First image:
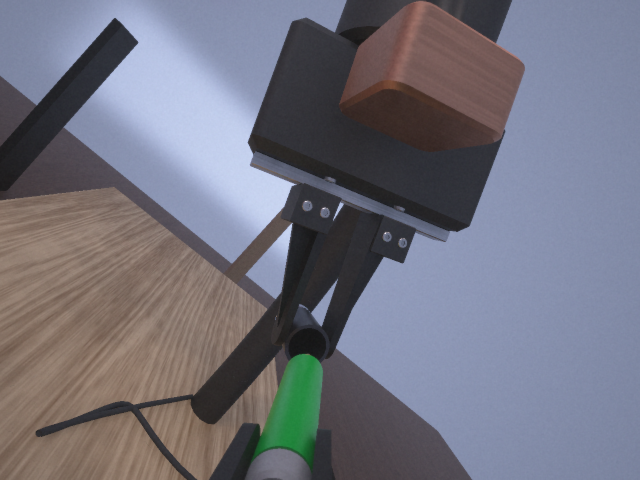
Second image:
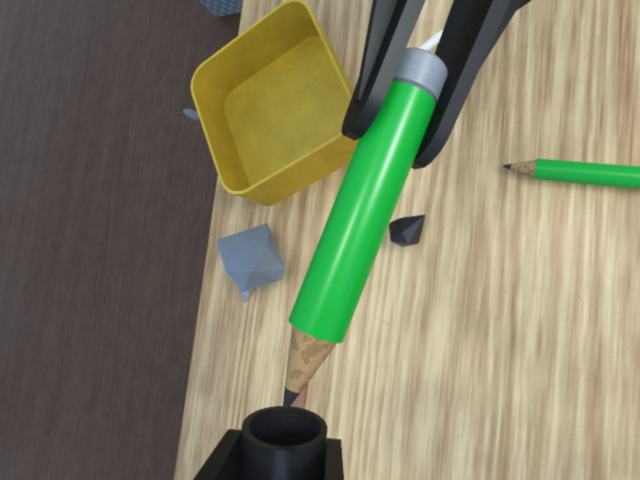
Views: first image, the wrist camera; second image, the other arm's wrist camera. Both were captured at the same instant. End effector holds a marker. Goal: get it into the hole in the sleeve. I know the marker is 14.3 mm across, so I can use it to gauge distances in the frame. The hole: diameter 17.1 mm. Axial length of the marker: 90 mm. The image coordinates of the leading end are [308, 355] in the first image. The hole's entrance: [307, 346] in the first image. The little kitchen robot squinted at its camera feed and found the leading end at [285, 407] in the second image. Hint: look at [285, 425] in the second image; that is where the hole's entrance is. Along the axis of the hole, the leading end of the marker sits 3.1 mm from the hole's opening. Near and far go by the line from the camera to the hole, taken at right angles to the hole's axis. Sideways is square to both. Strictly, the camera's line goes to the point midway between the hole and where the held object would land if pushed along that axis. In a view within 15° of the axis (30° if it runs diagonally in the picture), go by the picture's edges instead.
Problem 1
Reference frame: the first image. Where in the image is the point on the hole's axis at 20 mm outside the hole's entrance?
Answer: [318, 366]
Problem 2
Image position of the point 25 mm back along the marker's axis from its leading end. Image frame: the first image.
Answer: [303, 377]
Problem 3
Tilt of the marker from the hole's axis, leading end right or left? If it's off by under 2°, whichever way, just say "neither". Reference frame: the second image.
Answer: Left
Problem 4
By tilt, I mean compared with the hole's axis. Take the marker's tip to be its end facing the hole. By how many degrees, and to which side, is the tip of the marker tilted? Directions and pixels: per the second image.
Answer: 17.2° to the left
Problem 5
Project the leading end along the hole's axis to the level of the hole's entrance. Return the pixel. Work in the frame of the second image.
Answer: [284, 420]
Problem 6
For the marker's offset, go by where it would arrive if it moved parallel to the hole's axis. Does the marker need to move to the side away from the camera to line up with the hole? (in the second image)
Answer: No
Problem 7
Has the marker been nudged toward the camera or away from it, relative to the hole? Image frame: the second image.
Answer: Away from it
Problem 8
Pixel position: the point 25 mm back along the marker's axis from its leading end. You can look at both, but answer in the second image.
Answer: [322, 311]
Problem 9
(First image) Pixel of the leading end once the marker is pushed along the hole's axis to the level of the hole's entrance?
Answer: [306, 352]
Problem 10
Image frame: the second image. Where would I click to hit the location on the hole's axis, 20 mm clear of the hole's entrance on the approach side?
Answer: [291, 341]
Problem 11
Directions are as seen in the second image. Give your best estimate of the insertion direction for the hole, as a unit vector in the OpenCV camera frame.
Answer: [-0.07, 1.00, 0.02]
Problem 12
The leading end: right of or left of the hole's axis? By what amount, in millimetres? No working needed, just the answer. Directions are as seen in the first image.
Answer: 1.5 mm left
